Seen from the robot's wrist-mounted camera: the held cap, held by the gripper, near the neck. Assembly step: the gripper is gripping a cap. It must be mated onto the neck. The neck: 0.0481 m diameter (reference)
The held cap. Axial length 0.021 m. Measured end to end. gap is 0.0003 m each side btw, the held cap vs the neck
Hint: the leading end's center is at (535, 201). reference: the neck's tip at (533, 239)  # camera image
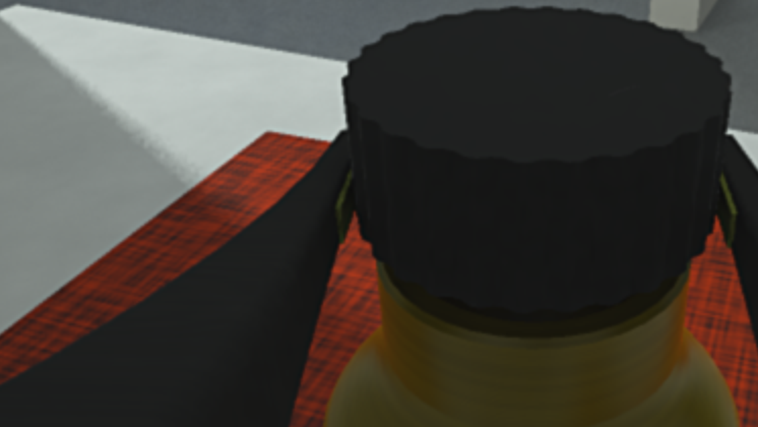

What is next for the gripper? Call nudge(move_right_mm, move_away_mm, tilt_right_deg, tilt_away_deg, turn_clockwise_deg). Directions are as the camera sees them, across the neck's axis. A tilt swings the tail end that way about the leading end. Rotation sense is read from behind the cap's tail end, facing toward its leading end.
nudge(-0.3, 0.1, 0, 0, 0)
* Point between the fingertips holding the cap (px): (537, 143)
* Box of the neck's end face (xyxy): [381, 165, 684, 338]
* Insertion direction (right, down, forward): [-0.01, 0.87, 0.50]
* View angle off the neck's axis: 56 degrees
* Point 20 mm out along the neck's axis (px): (534, 122)
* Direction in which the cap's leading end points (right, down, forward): [-0.01, 0.87, 0.50]
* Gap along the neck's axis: 0.7 cm
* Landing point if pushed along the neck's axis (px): (535, 239)
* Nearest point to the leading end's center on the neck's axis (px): (534, 200)
